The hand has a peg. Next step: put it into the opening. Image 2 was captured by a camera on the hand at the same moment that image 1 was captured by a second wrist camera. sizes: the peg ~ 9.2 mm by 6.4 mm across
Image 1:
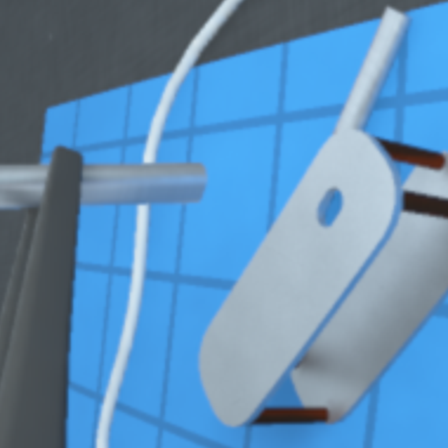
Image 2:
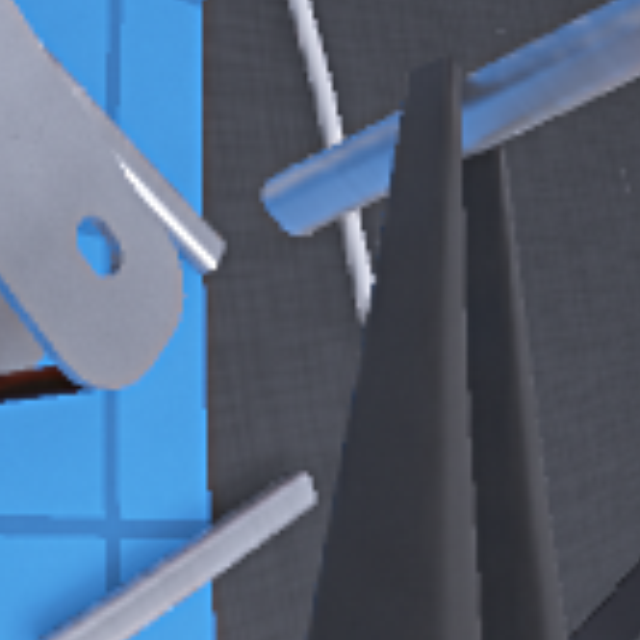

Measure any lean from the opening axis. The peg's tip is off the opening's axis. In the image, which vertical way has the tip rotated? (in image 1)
Up

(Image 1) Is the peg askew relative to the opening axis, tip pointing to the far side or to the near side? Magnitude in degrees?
6 degrees to the near side

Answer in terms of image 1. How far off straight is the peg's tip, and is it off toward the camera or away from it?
6°, toward the camera
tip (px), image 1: (199, 183)
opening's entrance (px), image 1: (329, 207)
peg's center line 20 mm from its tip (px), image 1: (110, 184)
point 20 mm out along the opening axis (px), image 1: (262, 196)
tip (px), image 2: (286, 207)
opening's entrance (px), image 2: (99, 246)
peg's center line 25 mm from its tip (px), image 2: (416, 142)
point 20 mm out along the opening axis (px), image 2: (191, 223)
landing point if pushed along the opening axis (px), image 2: (103, 251)
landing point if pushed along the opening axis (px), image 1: (331, 204)
